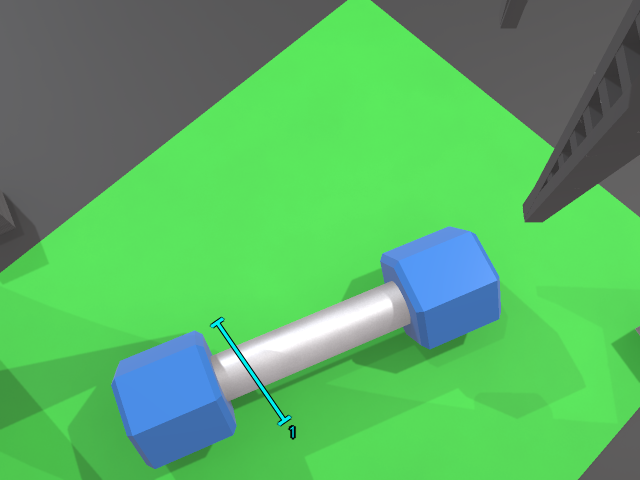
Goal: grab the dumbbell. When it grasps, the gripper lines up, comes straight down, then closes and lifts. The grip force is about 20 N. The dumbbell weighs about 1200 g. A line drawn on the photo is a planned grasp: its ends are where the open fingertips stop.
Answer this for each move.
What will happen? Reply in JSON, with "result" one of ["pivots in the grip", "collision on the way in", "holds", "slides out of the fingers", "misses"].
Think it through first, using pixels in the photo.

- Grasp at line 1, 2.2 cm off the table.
Open fingertips: (217, 322) and (284, 420)
Way in: clear.
The fingers overlap it by 1.5 cm from their tips.
Width at the pads: 2.5 cm
Once gripped, the pads press on it about 10° from head-on.
Weight: about 1200 g
Center of mass: (311, 339), 3.5 cm horizontally from the middle of where it's gripped
That's more twist than the pads can resist.
Answer: {"result": "pivots in the grip"}
